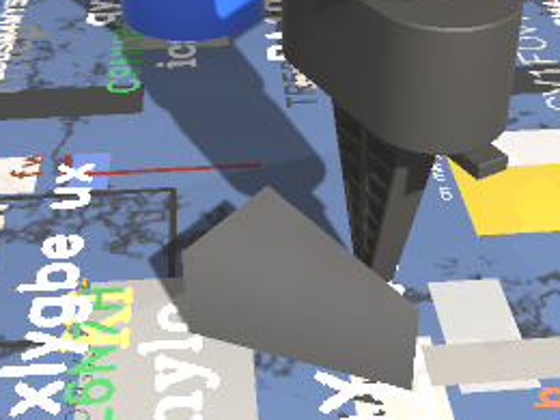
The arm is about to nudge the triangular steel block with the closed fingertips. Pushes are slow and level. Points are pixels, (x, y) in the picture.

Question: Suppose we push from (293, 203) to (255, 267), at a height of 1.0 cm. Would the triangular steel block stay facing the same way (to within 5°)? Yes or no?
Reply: No

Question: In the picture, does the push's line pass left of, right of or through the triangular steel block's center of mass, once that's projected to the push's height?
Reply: Left of it

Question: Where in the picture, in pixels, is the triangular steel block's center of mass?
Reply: (286, 286)
